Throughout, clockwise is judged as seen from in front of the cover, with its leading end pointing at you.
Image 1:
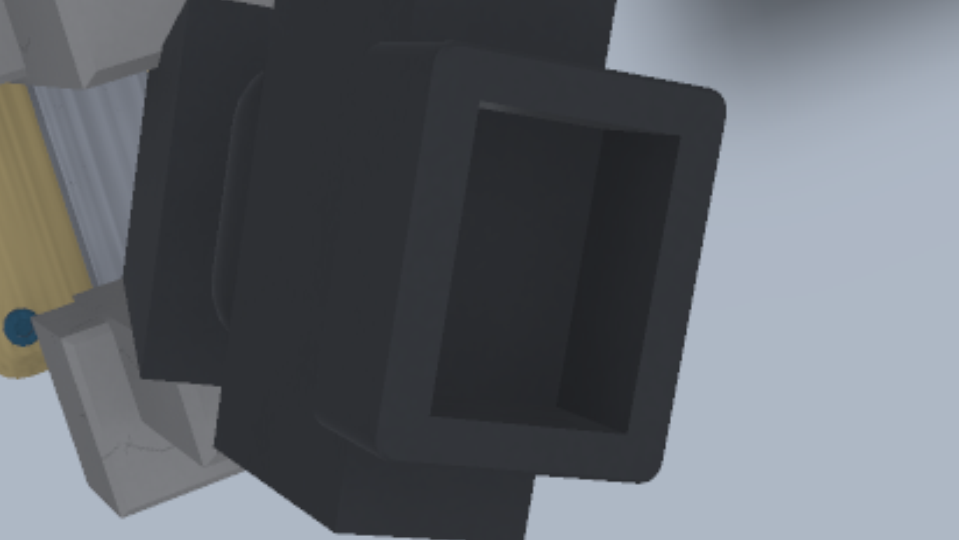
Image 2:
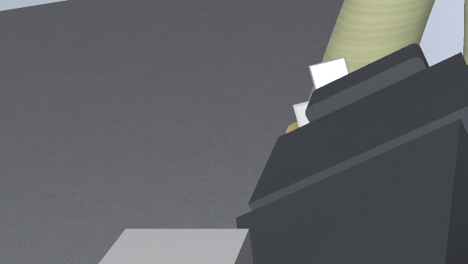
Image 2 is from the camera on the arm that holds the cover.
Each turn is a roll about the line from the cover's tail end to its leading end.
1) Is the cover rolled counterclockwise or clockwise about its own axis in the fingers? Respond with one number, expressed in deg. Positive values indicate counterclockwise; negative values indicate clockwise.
-25
